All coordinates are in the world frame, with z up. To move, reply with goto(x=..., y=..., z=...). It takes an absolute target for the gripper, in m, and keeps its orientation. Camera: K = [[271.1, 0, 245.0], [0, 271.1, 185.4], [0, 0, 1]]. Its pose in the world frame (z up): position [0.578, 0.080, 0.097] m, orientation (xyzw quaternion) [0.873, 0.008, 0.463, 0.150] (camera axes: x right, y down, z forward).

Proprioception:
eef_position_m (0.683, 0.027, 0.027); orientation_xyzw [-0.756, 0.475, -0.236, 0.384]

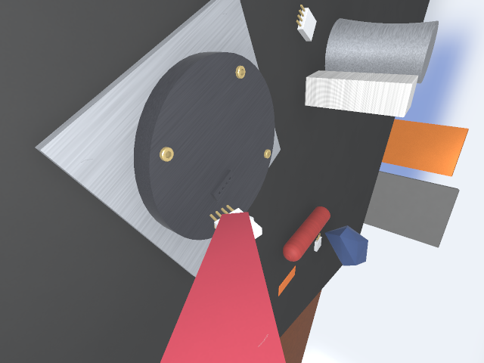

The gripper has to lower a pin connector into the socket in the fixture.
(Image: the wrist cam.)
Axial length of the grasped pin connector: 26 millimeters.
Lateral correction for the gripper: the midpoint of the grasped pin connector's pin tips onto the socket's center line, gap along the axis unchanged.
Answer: goto(x=0.692, y=0.038, z=0.027)
